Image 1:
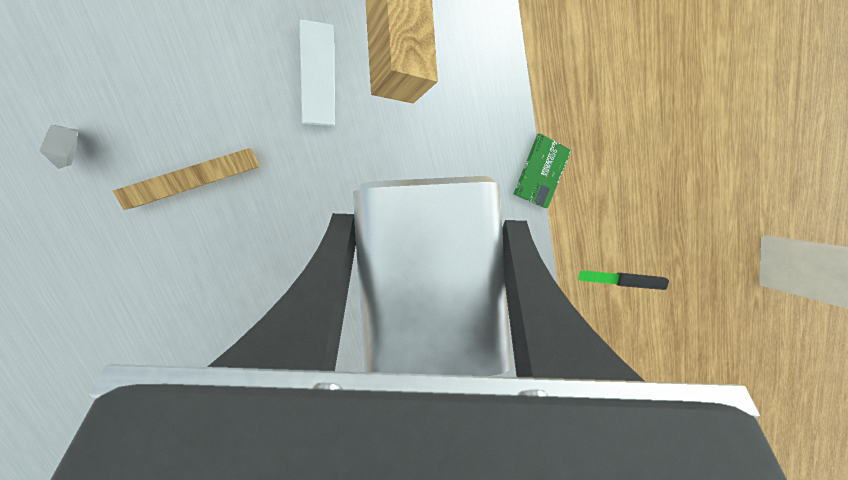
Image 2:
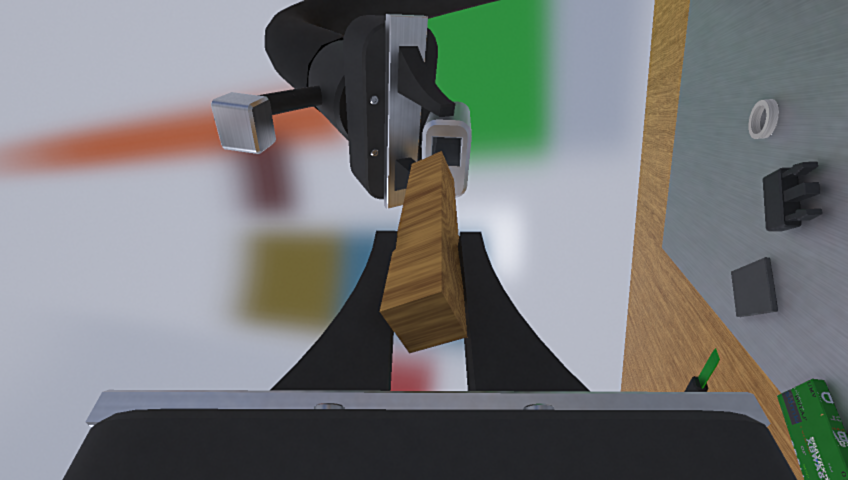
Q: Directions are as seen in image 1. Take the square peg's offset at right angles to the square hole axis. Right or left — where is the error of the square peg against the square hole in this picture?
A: Right
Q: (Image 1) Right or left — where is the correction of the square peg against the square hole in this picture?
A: Left
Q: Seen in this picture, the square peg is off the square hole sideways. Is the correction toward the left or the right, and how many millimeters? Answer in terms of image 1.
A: Toward the left, 1 mm
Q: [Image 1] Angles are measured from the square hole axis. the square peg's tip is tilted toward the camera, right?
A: yes
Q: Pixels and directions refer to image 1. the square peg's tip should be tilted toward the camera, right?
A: no
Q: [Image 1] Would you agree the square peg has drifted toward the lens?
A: Yes
